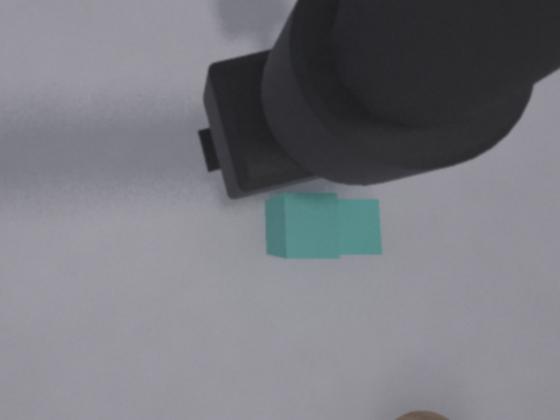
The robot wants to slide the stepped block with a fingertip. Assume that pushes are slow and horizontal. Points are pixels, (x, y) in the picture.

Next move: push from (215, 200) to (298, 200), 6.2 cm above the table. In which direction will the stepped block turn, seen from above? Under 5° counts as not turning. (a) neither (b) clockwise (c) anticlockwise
b
